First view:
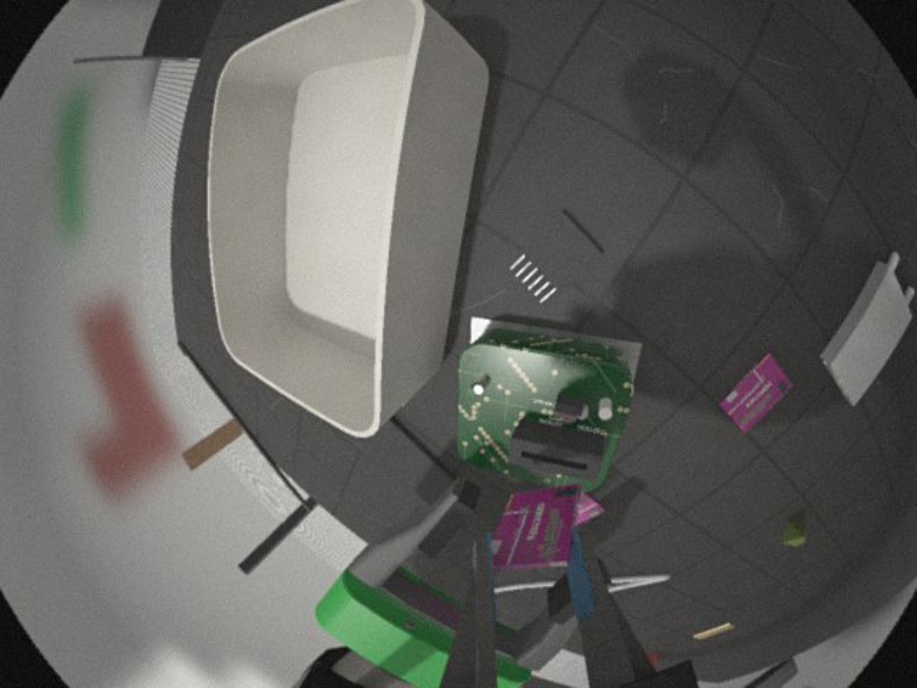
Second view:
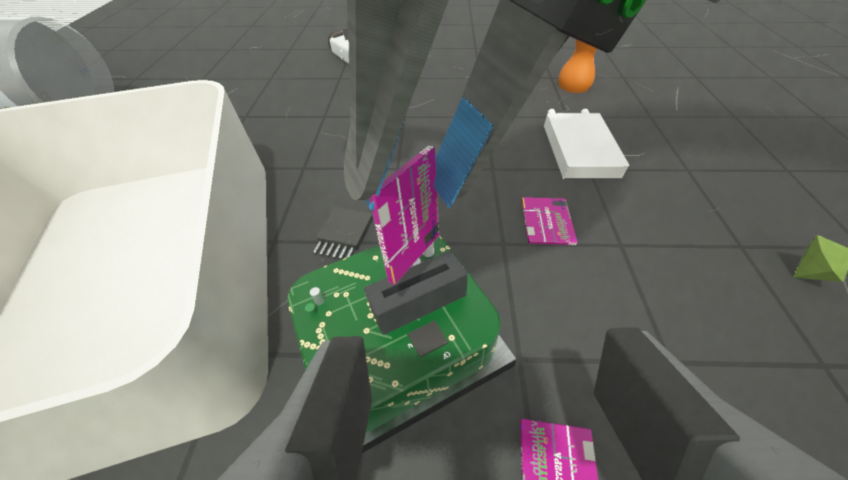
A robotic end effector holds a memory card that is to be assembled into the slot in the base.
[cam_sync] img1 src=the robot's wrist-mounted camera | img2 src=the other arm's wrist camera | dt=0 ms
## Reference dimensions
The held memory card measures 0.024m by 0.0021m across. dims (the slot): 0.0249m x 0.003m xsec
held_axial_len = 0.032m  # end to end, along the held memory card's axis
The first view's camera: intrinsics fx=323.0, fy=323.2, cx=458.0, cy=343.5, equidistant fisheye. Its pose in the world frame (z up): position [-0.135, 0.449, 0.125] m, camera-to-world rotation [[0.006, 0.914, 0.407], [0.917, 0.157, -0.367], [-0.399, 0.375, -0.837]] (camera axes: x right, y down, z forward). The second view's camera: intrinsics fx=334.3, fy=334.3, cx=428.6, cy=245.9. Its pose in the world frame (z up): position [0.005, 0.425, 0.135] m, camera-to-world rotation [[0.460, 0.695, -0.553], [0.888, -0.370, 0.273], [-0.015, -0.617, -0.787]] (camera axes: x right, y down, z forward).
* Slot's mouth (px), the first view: (554, 461)
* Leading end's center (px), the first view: (546, 490)
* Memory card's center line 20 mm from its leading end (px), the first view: (533, 534)
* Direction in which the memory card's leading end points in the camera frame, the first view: [0.39, -0.27, 0.88]
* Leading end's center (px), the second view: (415, 257)
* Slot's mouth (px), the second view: (416, 279)
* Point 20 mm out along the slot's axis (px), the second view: (411, 240)
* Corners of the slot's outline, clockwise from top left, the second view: (381, 291), (445, 263), (449, 268), (384, 298)
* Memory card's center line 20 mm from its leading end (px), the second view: (409, 207)
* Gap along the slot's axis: 14 mm
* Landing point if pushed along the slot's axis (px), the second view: (418, 284)
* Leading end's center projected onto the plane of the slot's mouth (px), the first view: (553, 465)
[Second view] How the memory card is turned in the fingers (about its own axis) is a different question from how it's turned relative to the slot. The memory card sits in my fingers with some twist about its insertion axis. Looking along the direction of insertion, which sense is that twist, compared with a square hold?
Counterclockwise
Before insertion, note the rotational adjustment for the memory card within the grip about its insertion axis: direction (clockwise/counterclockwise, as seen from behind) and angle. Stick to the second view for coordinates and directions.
Clockwise, 26°
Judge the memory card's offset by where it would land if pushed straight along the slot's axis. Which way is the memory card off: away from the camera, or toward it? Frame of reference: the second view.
toward
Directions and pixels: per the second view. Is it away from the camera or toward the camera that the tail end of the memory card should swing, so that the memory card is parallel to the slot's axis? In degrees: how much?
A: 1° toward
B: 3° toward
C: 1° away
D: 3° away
B
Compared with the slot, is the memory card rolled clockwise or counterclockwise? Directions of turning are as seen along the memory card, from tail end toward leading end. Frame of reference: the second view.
Counterclockwise
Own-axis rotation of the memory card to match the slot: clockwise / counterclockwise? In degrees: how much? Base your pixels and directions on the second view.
29° clockwise
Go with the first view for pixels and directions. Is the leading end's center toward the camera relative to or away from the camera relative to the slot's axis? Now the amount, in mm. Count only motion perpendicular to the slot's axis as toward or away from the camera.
2 mm away
